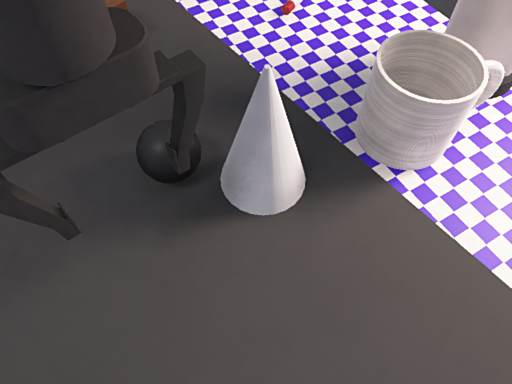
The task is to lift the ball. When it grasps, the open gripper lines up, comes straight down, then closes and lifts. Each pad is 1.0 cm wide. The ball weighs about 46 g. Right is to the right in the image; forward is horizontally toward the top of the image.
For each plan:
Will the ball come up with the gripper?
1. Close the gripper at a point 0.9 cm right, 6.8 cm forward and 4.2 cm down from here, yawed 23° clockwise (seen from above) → Yes
